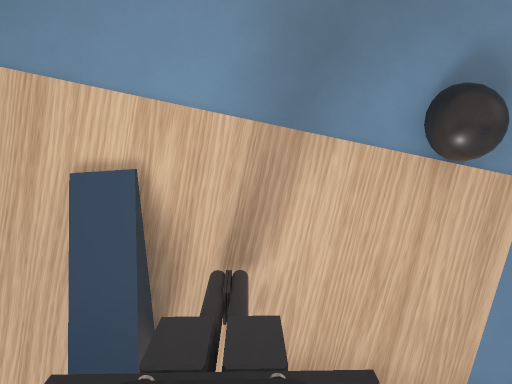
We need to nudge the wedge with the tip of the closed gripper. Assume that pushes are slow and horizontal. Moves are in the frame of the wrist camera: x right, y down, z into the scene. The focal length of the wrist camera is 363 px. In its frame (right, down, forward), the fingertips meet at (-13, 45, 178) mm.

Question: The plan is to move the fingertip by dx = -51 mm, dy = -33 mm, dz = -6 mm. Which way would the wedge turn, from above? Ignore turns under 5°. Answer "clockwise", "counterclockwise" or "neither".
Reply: counterclockwise
